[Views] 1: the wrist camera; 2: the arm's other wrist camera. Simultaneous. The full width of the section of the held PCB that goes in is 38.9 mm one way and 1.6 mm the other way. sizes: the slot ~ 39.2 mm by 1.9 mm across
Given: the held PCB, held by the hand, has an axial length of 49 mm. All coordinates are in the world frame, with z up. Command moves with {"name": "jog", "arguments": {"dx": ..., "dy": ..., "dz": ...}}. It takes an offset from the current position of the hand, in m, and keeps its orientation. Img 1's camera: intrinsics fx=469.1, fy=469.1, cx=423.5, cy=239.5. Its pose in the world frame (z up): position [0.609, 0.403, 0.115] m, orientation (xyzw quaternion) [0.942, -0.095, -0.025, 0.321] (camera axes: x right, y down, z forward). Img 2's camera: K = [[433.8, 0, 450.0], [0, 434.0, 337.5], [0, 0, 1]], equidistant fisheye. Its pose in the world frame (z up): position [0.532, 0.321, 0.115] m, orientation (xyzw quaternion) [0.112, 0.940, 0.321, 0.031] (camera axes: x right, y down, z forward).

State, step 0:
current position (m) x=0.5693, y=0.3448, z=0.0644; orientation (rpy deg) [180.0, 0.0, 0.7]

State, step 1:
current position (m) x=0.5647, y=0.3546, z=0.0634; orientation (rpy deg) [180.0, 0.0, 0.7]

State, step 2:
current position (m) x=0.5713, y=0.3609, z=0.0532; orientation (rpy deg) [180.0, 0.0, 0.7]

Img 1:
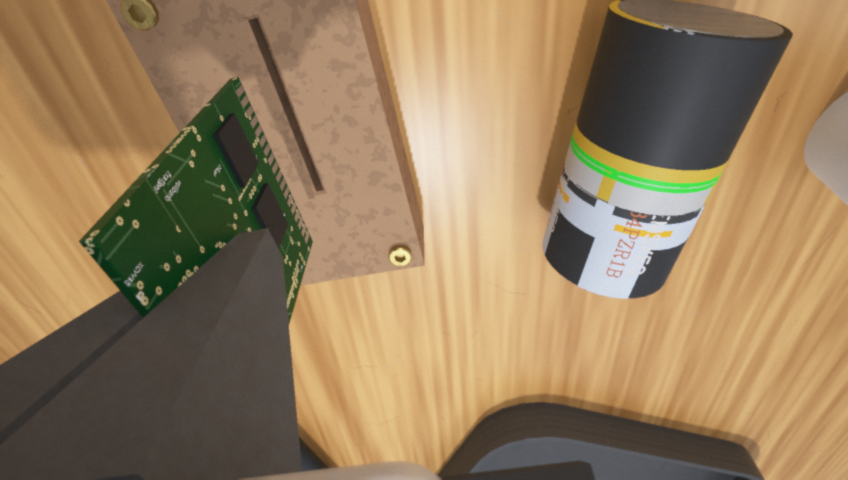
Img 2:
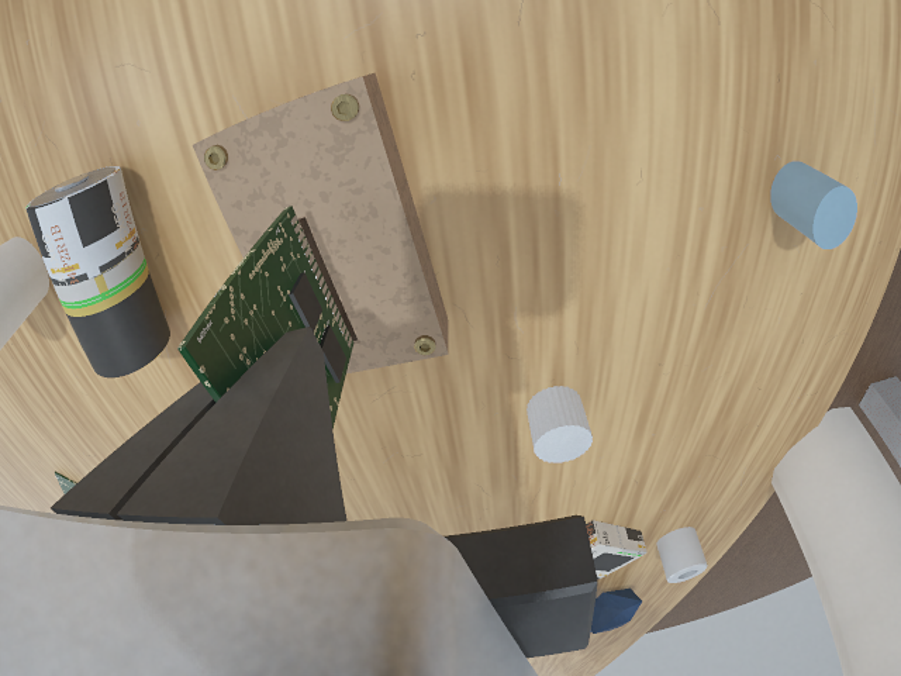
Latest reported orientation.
[180.0, 0.0, 0.7]
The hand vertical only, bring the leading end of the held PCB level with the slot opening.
{"name": "jog", "arguments": {"dx": 0.0000, "dy": 0.0000, "dz": -0.0100}}
